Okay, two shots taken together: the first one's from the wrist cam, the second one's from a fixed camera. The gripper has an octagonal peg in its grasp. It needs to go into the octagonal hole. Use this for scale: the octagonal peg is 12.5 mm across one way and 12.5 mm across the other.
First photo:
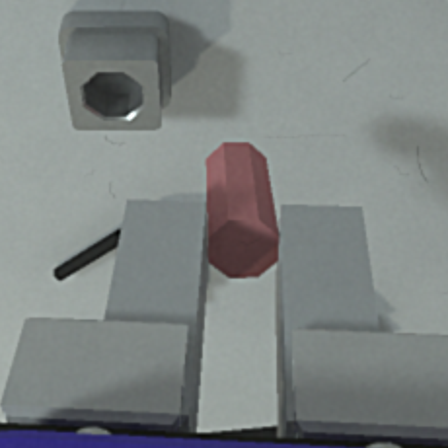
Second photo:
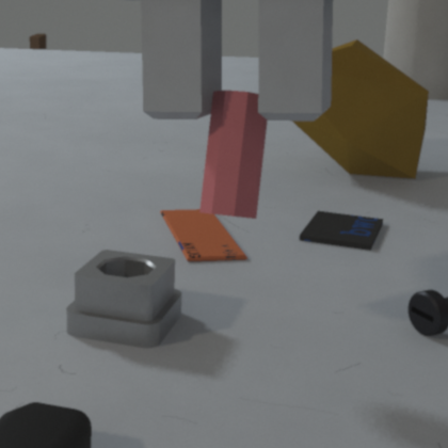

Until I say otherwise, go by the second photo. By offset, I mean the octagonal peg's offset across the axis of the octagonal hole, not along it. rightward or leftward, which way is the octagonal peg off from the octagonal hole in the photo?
rightward
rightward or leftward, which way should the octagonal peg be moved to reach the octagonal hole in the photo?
leftward
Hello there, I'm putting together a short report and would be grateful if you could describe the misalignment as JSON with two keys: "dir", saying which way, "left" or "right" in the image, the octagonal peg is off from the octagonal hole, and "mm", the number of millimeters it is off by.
{"dir": "right", "mm": 24}
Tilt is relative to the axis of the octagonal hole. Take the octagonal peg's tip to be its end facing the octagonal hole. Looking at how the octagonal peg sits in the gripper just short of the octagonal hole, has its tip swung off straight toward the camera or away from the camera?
Its tip has swung 16° toward the camera.
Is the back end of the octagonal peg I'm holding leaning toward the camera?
No.
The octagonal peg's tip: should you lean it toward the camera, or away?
away
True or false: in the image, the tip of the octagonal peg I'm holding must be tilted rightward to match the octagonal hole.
True
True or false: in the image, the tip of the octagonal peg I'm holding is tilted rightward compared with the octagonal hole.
False
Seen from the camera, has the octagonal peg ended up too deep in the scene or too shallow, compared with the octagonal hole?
Too shallow
